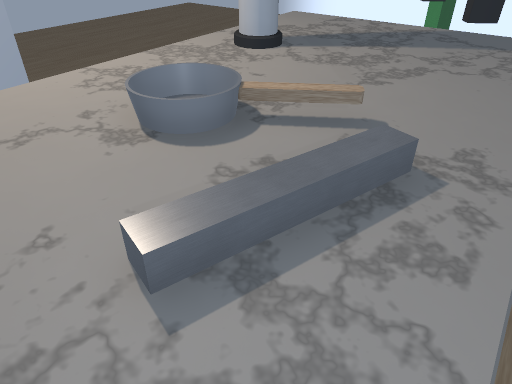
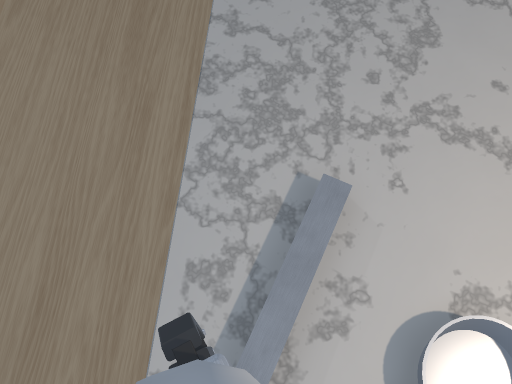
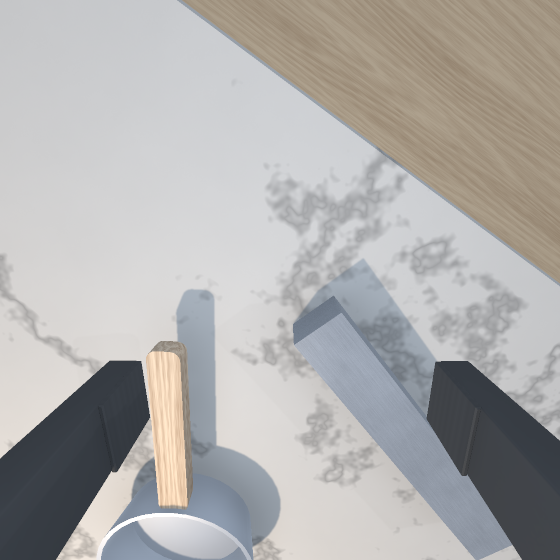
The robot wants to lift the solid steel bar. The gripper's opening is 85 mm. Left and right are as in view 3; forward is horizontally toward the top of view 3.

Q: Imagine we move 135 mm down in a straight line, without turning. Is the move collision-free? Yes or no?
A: No
